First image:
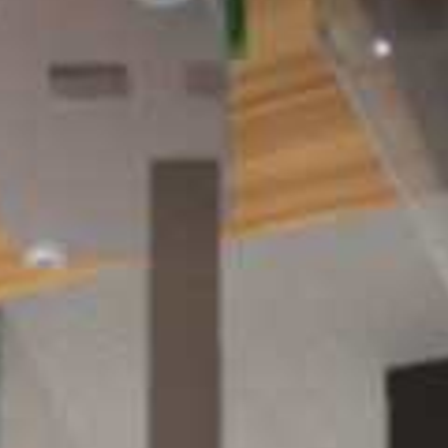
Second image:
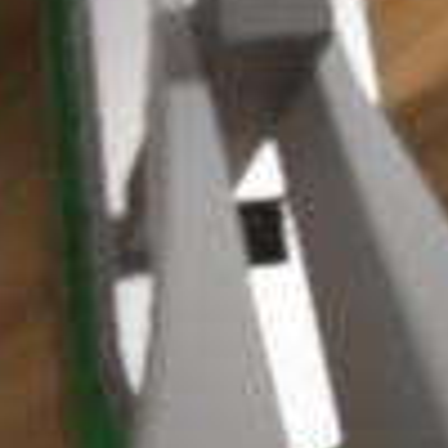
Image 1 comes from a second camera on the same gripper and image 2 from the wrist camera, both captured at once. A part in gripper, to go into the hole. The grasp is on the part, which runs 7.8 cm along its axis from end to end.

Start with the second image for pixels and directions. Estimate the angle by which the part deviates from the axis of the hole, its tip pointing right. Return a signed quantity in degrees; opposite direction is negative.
0.1
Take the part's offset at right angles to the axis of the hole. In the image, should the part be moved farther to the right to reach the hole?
Yes
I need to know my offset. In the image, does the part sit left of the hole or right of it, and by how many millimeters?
Left of it, 10.2 mm
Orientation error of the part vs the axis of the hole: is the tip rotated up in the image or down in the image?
down
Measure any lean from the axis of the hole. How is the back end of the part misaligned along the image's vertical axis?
Tilted up
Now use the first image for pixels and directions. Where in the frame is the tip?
(184, 172)
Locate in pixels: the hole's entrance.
(90, 83)
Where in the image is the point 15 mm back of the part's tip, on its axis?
(184, 303)
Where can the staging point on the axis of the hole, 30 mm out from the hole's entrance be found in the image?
(84, 339)
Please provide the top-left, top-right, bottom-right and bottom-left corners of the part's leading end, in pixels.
(149, 158), (219, 158), (218, 186), (150, 186)
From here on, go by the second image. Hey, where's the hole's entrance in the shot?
(247, 234)
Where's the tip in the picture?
(160, 217)
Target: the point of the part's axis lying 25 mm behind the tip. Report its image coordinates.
(187, 164)
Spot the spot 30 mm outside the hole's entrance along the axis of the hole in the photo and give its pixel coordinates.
(293, 182)
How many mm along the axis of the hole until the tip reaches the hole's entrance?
10.7 mm
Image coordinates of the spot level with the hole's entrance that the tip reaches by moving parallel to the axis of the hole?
(150, 234)
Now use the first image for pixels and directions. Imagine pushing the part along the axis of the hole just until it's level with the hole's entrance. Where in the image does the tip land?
(184, 86)
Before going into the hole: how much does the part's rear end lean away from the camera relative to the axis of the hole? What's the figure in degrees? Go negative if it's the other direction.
1.5
